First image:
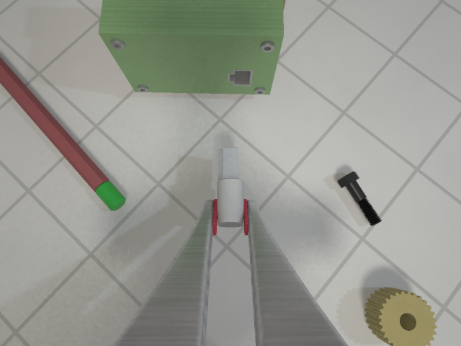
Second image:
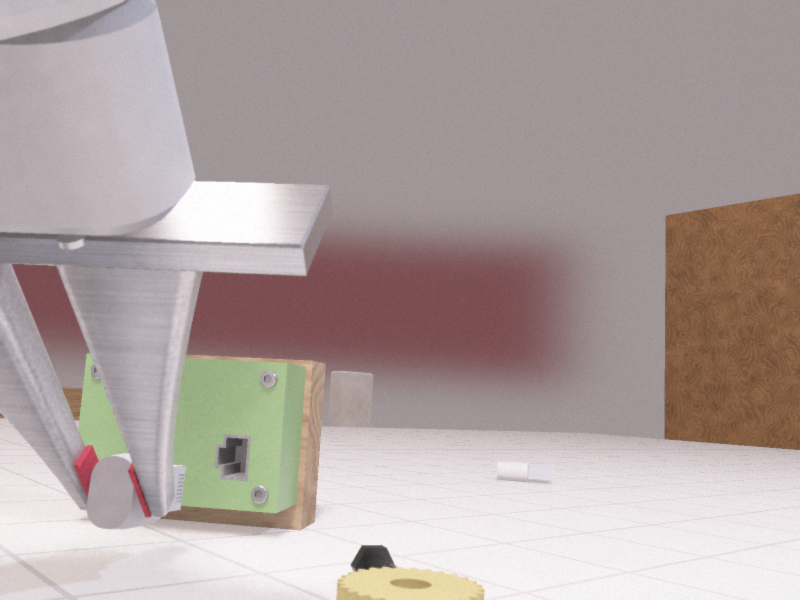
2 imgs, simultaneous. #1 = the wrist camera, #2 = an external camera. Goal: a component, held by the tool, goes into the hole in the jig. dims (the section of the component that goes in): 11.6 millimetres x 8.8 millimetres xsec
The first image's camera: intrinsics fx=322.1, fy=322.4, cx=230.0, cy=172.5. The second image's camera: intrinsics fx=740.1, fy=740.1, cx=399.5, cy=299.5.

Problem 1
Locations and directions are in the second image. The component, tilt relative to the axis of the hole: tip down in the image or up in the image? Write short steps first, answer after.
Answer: Tip at [171, 486]
30 mm back along its center line: [118, 491]
If it were straight, that would be at [114, 500]
The difference has a component of 7.7 px up in the image
At about 4.35 px/mm, that's 7.7 / 4.35 = 1.8 mm
Its rear end leans asin(1.8 / 30) = 3° that way, so its tip points down in the image
Answer: Down
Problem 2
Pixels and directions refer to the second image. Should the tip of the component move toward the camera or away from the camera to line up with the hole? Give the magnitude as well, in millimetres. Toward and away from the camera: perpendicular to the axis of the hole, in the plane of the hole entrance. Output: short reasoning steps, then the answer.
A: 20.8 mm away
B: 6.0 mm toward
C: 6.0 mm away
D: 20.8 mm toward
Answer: The second image: tip at [171, 486], hole at [235, 457]
The first image: tip at [230, 151], hole at [242, 77]
Let g be the gap along the axis, d the offset away from the second image's camera, and s the offset downward in the second image
s ≈ 4.6 mm
In the second image it looks 17.8 mm out along the axis: 0.36 g + 0.93 d - 0.02 s = 17.8
In the first image it looks 32.6 mm out along the axis: 0.87 g + 0.12 d + 0.48 s = 32.6
Solving: g = 34.1 mm, d = 6.0 mm
Answer: B
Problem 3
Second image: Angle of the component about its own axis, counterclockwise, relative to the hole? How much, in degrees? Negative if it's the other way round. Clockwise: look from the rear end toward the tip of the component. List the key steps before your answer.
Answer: Across its tip, its midline runs from [169, 508] to [174, 465]
Matched to the hole, that would run from [169, 508] to [174, 465]
So it's rolled about 0°
Answer: 0
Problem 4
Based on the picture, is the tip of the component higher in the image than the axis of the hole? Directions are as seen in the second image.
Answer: No
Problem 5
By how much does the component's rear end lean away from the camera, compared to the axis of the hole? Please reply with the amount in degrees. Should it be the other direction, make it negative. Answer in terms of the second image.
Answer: -2
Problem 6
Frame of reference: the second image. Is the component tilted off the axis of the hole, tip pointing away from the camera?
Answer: Yes
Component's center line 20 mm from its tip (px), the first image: [230, 193]
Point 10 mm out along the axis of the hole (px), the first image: [241, 97]
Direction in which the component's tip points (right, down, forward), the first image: [0.00, -0.96, 0.29]
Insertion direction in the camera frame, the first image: [0.03, -0.97, 0.23]
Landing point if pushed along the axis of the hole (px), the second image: [219, 475]
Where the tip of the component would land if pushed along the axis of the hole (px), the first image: [232, 84]
